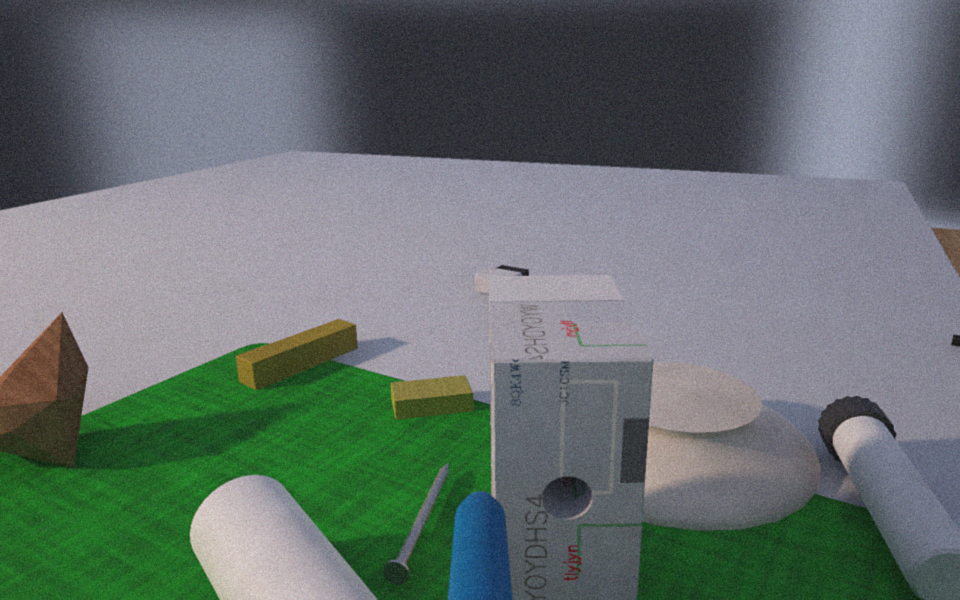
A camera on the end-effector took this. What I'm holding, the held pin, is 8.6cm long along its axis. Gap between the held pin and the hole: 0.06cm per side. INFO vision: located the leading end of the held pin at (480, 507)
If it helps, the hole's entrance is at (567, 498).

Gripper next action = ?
Swing the held pin's tail end 14° to the far side, pivoting on its tip. Move the held pin 21.5 mm right and 4.5 mm to the far side. Then guide it straight in.
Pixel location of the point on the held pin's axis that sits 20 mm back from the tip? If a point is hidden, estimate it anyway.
(480, 542)
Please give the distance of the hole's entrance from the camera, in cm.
18.9 cm
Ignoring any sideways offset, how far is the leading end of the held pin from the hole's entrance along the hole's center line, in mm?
7.5 mm
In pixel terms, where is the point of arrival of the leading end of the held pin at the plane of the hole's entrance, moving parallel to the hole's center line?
(480, 489)
